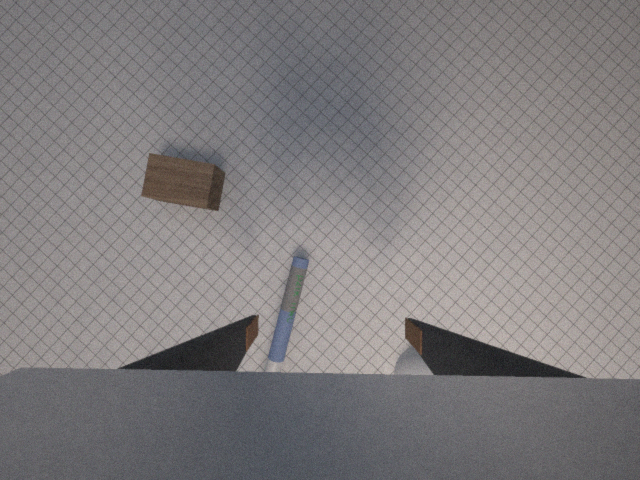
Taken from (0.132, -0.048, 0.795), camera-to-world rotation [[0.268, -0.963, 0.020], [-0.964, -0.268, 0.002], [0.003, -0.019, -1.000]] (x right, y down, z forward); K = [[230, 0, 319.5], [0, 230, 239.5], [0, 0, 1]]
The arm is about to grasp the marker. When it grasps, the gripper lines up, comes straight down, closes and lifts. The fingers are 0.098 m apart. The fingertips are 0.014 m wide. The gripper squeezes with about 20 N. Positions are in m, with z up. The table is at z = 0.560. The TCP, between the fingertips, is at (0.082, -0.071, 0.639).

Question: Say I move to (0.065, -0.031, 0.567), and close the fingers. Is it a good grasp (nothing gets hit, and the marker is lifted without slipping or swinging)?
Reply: Yes.
